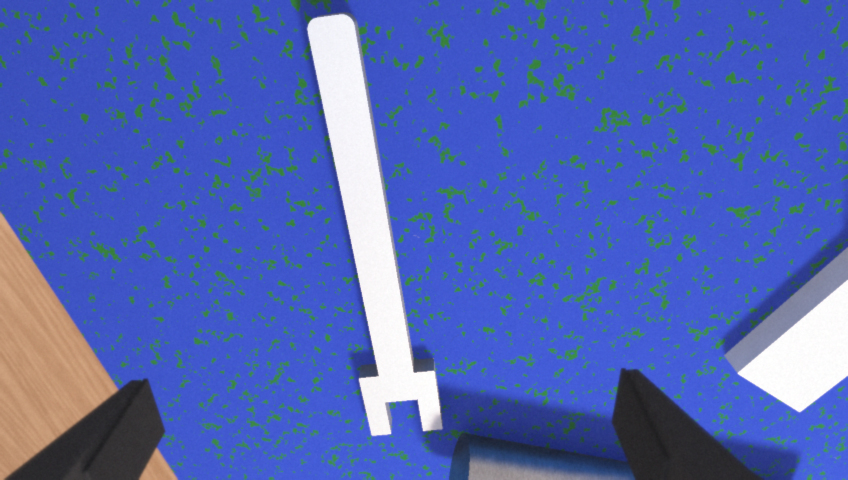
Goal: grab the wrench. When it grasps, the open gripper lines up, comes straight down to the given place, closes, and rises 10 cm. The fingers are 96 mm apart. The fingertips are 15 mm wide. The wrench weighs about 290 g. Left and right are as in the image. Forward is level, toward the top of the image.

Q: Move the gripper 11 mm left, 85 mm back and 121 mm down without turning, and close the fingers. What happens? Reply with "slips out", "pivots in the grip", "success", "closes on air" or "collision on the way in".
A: success
